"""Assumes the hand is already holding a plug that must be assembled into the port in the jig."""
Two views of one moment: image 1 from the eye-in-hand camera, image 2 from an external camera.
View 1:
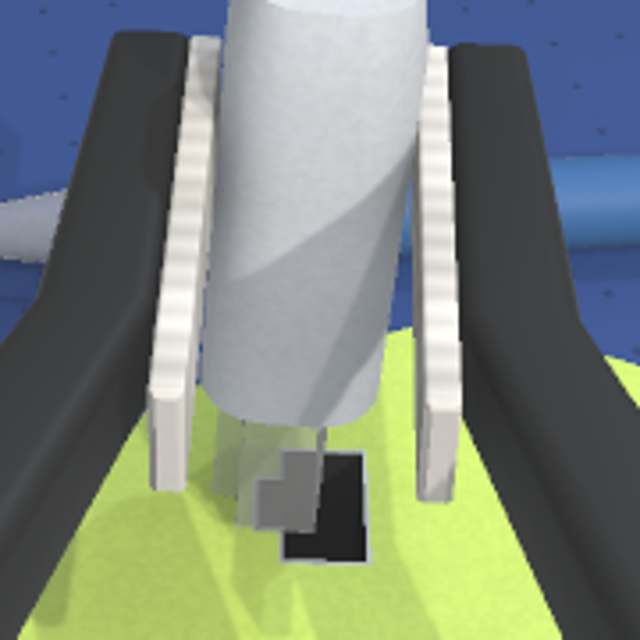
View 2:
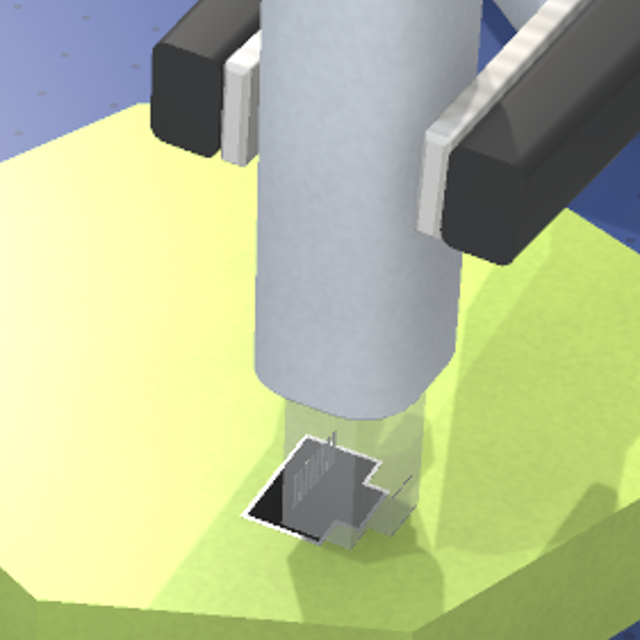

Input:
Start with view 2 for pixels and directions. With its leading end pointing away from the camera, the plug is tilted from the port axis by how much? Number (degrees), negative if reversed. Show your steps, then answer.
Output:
If it were straight, the plug would be seen about 49° from end-on
It's seen about 51° from end-on
Its top leans 51 - 49 = 2° away from the camera, so its leading end points toward the camera
Answer: -2
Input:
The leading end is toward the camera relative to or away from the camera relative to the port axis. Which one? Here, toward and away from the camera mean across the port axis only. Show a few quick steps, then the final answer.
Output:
View 2: leading end at (347, 501), port at (312, 488)
View 1: leading end at (277, 478), port at (323, 505)
Let g be the gap along the axis, d the offset away from view 2's camera, and s the offset to the right in view 2
s ≈ 3.1 mm
In view 2 it looks -0.9 mm out along the axis: 0.75 g + 0.66 d - 0.01 s = -0.9
In view 1 it looks 1.9 mm out along the axis: 0.66 g - 0.67 d - 0.35 s = 1.9
Solving: g = 1.5 mm, d = -3.0 mm
Answer: Toward
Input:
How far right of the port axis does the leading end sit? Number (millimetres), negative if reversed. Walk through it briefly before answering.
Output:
Leading end at (347, 501), port at (312, 488)
Gap along the axis ≈ 1.5 mm
Pushed straight in, it lands at (346, 514)
Its miss has a component of 35.8 px right
Scale that way ≈ 11.53 px/mm
Offset = 35.8 / 11.53 = 3.1 mm
Answer: 3.1
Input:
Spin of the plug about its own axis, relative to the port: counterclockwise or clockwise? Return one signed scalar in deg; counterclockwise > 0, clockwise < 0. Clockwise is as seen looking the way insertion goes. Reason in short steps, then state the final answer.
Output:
Across its leading end, its midline runs from (302, 485) to (393, 518)
Matched to the port, that would run from (301, 486) to (394, 517)
So it's rolled about 2° clockwise
Answer: -2
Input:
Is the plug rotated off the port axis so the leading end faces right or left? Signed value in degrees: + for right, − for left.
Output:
1
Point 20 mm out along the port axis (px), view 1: (336, 336)
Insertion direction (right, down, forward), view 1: [-0.04, 0.81, 0.58]
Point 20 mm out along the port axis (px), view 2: (325, 306)
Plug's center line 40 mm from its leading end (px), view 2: (367, 98)
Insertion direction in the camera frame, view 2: [-0.01, 0.77, 0.64]
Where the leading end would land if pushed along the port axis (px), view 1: (276, 490)
